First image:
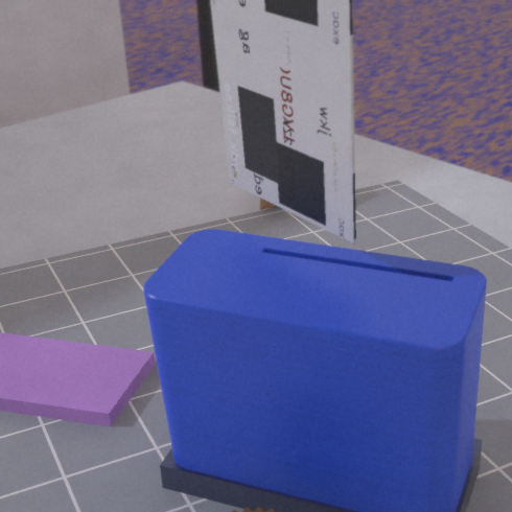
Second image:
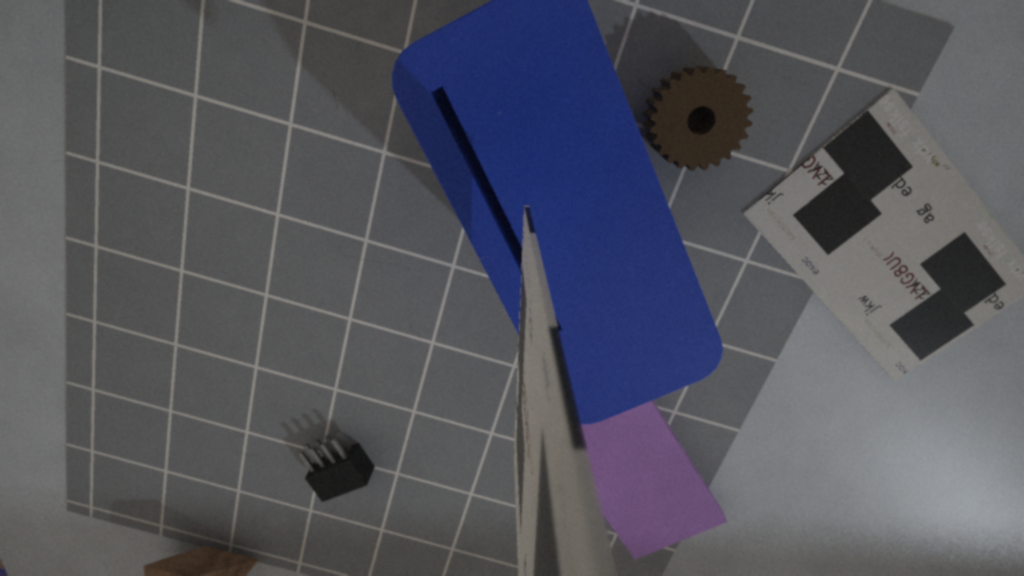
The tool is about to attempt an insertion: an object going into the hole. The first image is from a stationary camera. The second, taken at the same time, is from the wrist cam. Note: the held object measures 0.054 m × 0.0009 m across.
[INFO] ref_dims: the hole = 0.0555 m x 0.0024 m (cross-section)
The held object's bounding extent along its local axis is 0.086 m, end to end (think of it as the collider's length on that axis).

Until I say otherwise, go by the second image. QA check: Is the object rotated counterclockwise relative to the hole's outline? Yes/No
No
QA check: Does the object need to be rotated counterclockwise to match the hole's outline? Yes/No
Yes
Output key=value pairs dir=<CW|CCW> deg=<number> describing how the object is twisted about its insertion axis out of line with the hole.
dir=CW deg=28
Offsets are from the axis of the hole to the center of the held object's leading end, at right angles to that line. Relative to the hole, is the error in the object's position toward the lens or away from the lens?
Away from the lens
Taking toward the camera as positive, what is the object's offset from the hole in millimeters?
-22.2 mm
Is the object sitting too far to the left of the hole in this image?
No
